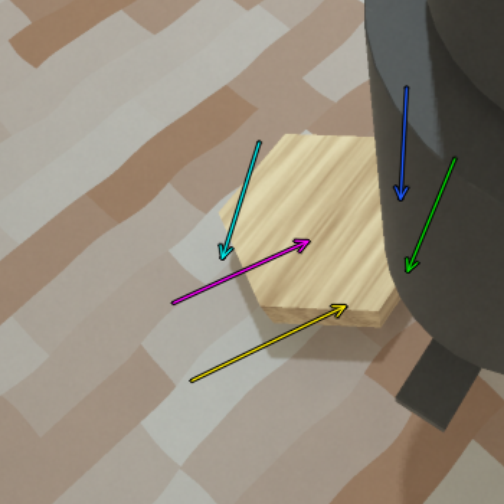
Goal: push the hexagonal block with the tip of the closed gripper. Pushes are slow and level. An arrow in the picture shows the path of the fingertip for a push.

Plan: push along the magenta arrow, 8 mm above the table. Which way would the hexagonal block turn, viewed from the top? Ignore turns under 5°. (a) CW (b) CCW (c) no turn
c

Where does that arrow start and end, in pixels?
From (173, 303) to (307, 241)
